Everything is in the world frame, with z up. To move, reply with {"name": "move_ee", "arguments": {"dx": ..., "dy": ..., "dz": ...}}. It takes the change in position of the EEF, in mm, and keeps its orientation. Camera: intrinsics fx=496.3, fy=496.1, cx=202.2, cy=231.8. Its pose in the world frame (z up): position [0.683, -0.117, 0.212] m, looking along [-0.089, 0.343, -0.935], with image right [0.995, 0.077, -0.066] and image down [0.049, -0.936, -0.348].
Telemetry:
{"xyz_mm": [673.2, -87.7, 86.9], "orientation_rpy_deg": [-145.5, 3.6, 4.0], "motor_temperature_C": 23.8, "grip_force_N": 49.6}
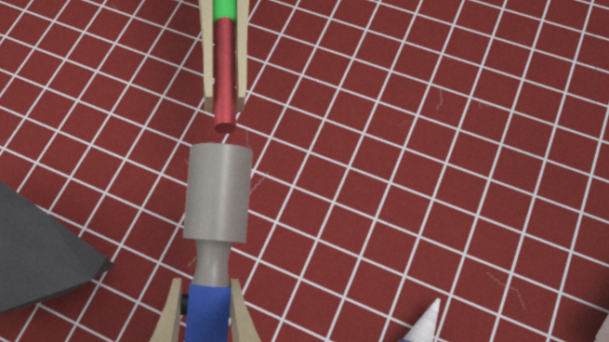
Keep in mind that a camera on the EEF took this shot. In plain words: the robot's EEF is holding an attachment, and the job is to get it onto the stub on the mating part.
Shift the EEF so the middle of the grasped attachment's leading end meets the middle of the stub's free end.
{"name": "move_ee", "arguments": {"dx": 0.6, "dy": 5.4, "dz": 1.1}}
